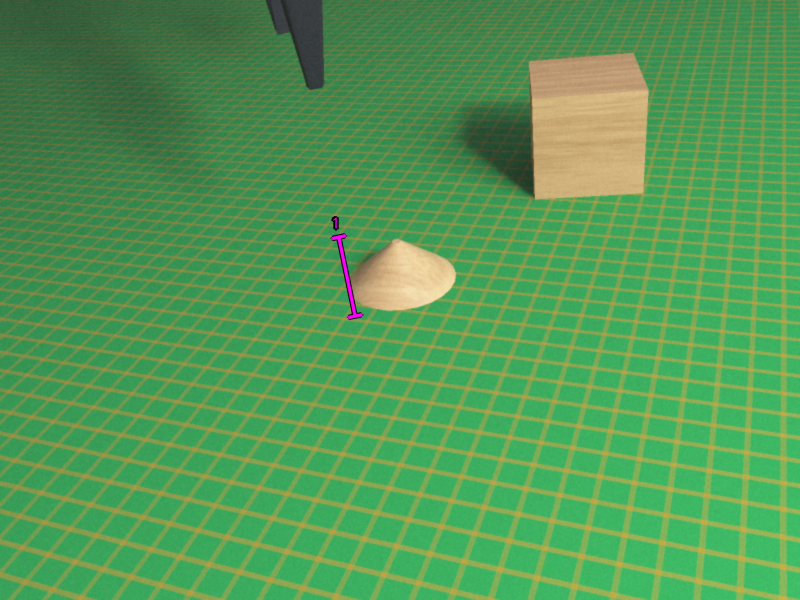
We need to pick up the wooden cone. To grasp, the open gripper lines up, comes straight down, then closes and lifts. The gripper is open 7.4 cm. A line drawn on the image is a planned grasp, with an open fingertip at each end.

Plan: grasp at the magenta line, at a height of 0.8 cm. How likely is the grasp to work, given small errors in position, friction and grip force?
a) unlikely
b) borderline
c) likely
a
